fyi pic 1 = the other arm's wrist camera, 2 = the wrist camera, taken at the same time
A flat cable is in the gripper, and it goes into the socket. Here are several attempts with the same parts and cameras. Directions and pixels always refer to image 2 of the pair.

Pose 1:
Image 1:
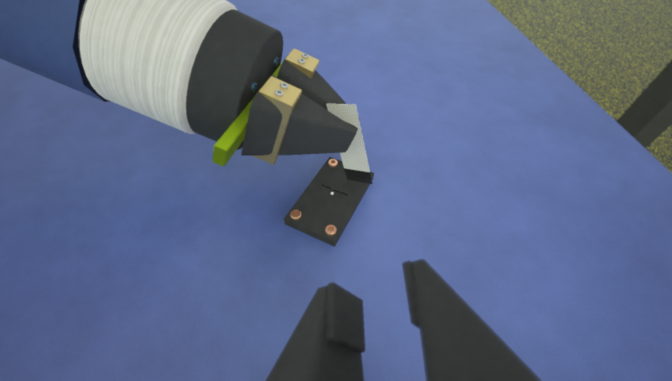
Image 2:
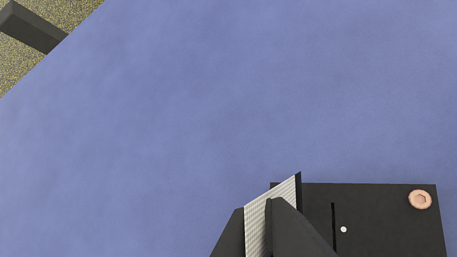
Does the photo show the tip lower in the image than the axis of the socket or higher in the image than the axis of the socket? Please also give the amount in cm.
1.35 cm higher

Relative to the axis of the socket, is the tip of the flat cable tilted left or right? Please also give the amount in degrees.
2° right

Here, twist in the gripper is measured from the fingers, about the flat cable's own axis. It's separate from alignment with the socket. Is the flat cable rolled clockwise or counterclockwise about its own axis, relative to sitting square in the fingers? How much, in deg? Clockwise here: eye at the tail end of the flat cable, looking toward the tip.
19° clockwise

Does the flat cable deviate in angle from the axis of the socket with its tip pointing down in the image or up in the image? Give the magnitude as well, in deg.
17° up
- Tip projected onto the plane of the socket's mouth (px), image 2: (302, 194)

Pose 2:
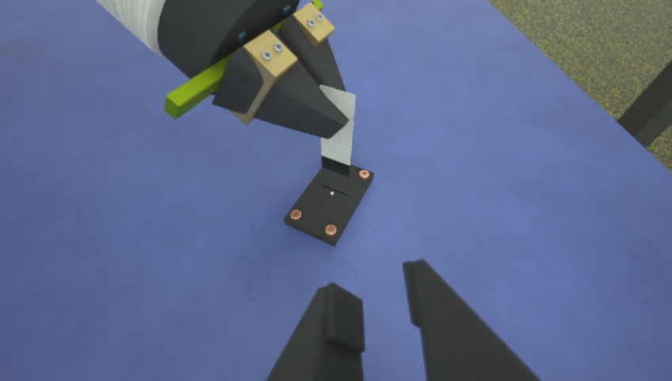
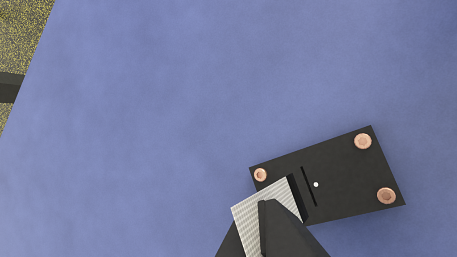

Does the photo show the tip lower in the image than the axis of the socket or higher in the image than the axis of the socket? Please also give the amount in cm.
0.00 cm

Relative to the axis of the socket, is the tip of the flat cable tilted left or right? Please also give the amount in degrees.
0°

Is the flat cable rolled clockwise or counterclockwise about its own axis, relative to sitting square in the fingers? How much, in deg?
0°

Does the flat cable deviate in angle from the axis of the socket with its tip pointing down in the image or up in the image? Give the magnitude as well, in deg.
0°
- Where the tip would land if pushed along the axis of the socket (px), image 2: (308, 186)

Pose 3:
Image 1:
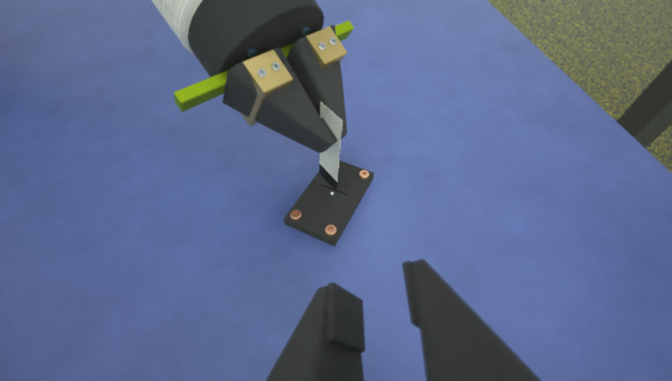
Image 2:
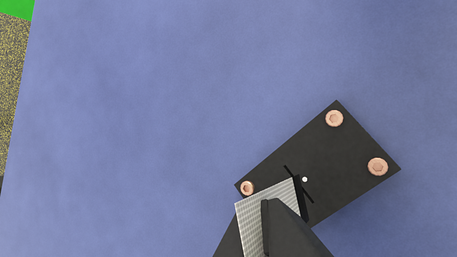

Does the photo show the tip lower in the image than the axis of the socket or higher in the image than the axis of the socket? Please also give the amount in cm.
0.41 cm lower

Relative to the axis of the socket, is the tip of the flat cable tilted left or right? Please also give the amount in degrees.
1° right

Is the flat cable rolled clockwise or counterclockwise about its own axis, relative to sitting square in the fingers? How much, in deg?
8° clockwise

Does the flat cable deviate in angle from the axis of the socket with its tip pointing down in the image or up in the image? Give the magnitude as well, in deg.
2° down
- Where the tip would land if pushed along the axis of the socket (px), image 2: (306, 194)

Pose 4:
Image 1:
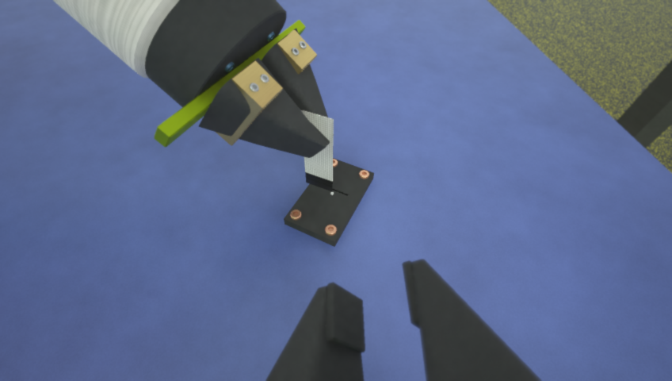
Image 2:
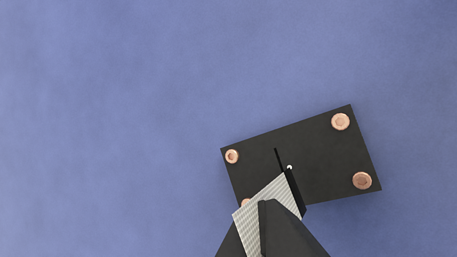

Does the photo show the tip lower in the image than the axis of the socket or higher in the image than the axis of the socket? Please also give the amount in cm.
0.67 cm lower

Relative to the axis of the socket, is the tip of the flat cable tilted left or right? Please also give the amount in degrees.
0°

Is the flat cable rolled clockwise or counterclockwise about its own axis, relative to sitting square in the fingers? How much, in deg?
0°

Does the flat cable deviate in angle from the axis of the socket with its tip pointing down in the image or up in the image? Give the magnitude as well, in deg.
0°
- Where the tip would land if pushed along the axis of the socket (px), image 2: (299, 186)
